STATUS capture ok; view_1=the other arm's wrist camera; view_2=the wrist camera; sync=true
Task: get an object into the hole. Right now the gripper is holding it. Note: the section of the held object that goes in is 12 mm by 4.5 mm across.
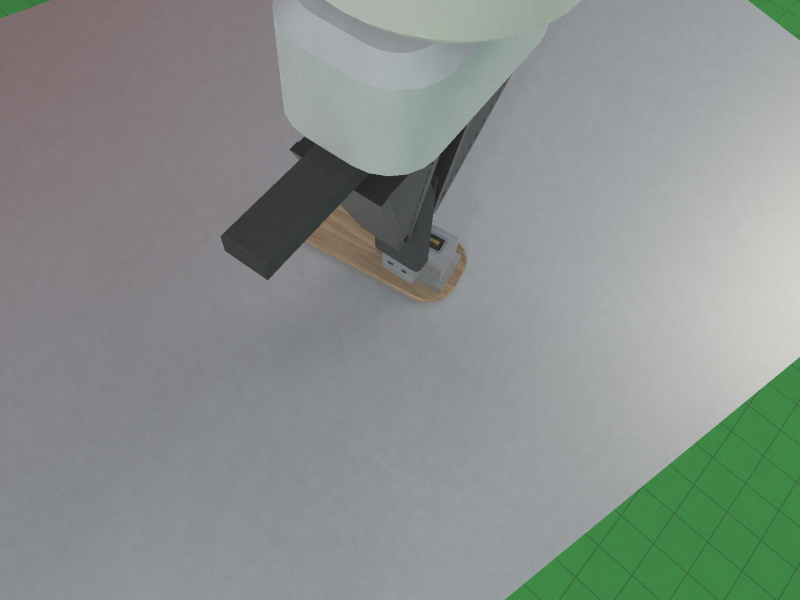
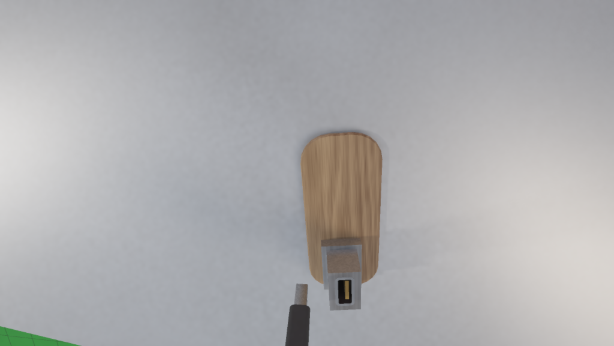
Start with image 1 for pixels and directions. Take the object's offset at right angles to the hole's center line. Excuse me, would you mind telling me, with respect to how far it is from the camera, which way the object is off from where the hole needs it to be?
Too near the camera
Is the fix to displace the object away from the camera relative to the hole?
Yes
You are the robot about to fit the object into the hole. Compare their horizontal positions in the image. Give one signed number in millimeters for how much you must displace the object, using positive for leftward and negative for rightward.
-6.9 mm
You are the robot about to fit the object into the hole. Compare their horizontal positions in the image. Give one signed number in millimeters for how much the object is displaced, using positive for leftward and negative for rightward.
+6.9 mm
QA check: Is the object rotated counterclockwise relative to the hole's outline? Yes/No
No
